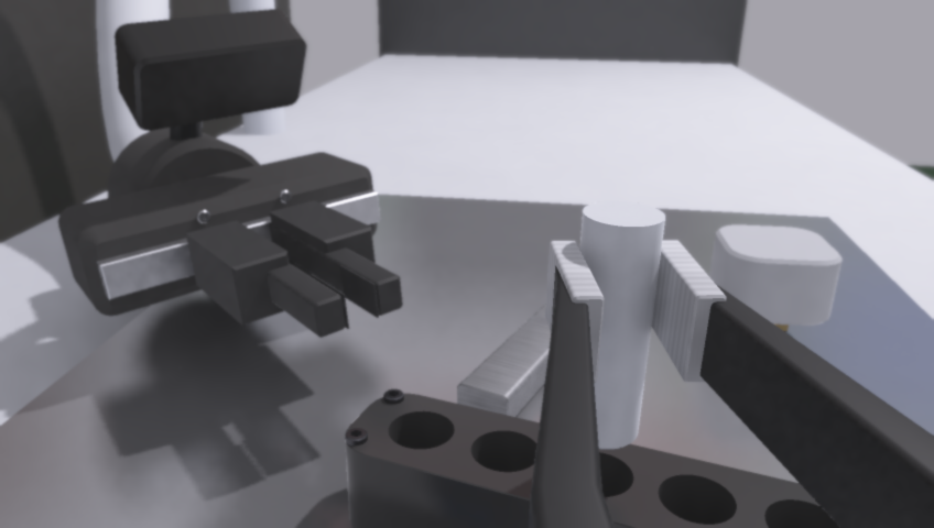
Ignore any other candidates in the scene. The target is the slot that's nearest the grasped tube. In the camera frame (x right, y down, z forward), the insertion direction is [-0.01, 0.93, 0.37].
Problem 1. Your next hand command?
It's lined up and straight, so guide it straight in.

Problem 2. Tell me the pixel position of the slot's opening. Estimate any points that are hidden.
[596, 473]

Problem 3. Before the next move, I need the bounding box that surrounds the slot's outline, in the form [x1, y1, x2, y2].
[560, 451, 633, 497]

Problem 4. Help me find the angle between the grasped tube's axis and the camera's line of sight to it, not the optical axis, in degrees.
56

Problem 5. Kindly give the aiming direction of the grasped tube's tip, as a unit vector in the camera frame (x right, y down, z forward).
[-0.02, 0.92, 0.38]

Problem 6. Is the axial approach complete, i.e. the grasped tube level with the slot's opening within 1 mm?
no

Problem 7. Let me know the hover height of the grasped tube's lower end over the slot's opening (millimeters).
14

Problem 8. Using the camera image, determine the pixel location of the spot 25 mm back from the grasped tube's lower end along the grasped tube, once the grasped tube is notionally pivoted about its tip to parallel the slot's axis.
[609, 342]

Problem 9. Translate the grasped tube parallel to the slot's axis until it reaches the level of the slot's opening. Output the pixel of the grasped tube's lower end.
[597, 473]
